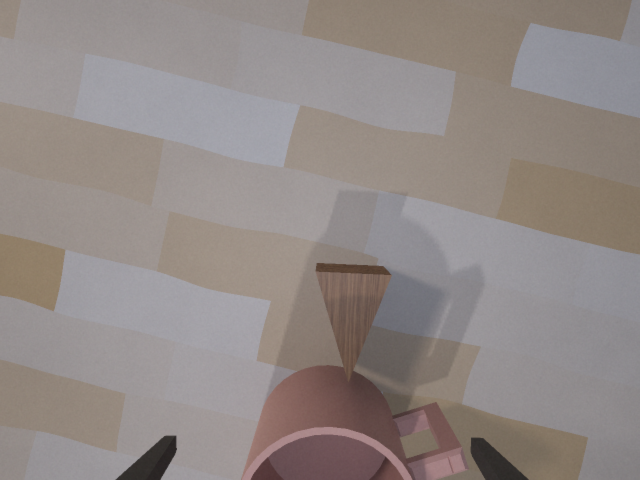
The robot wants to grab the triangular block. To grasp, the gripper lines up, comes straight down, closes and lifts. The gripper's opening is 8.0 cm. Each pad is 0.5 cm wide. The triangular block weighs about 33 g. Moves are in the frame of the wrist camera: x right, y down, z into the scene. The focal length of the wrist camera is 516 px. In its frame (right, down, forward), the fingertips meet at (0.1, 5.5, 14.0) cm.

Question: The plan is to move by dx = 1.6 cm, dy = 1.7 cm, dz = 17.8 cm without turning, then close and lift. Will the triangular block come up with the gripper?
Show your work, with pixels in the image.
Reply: Open fingertips: (282, 356) and (412, 357)
Their height above the table: 1.1 cm
Way in: clear.
The fingers overlap it by 3.2 cm from their tips.
Width at the pads: 0.4 cm
Once gripped, the pads press on it about 20° from head-on.
Weight: about 33 g
Center of mass: (349, 302), 3.6 cm horizontally from the middle of where it's gripped
The pads can hold that.
Answer: Yes.

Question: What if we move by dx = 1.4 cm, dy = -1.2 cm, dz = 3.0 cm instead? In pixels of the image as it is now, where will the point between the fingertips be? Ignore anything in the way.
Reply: (366, 370)

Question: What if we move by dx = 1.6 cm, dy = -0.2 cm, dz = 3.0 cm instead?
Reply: (371, 401)
